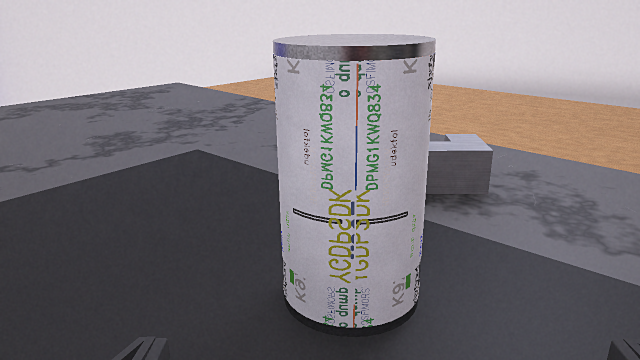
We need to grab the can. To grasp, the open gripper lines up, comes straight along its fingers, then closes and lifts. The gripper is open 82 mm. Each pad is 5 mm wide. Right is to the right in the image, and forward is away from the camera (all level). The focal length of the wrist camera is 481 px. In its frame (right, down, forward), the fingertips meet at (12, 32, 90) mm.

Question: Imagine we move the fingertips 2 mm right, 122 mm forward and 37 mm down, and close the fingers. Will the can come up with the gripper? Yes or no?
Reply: Yes
